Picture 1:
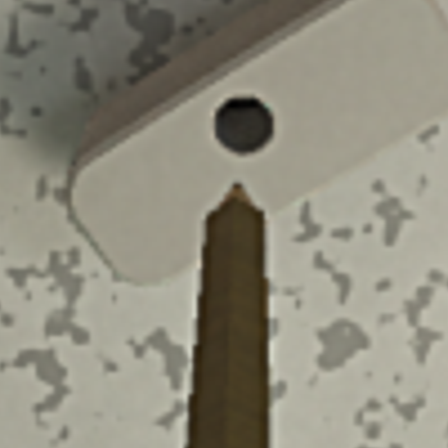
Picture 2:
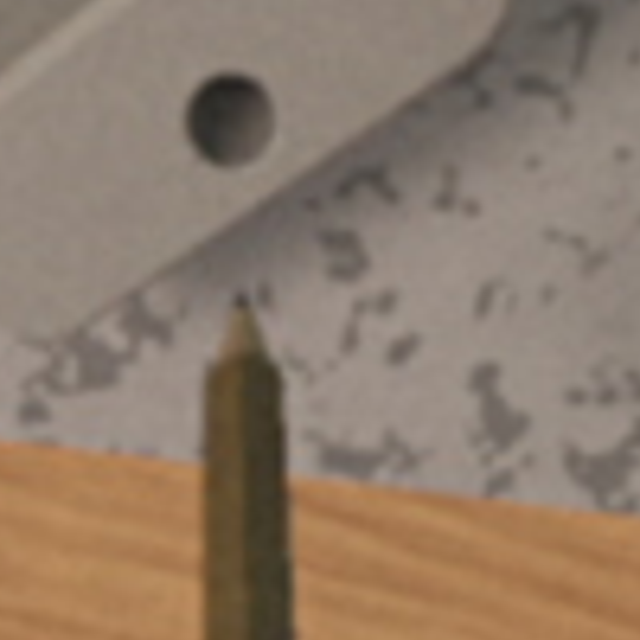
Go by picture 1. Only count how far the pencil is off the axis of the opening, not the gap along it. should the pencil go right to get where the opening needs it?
yes
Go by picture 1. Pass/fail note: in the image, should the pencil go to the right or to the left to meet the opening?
To the right
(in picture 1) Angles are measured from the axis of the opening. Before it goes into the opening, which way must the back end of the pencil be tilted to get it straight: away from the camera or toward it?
The back end must be tilted 2° toward the camera.
